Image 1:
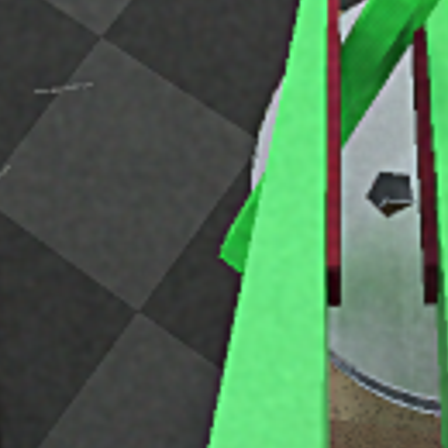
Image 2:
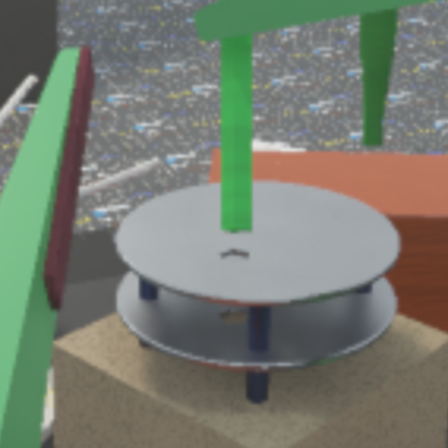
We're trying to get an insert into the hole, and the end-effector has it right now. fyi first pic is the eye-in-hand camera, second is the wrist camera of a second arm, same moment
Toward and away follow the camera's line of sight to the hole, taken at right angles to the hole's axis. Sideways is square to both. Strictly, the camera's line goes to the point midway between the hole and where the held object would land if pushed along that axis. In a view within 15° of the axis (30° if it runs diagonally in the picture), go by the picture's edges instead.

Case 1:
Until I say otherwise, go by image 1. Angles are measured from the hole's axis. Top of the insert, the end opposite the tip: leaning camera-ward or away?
Away

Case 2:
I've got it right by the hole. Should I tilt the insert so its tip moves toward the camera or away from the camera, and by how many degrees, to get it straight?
Tip away from the camera, 9°

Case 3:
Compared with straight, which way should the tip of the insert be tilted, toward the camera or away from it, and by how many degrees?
Away from the camera, 9°

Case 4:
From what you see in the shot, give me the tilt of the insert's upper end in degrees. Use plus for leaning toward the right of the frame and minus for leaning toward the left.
31°

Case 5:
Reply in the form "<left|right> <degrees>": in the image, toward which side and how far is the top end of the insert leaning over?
right 31

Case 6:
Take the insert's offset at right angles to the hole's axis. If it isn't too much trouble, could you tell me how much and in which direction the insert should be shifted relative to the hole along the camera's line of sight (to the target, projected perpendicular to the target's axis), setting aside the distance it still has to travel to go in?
5.5 mm away from the camera

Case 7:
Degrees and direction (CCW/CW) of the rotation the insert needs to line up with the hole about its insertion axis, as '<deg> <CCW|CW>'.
10 CW

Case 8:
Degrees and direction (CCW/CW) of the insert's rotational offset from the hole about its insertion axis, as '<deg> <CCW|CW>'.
10 CCW

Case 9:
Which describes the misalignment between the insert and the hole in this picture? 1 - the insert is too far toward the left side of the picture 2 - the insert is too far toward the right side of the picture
1
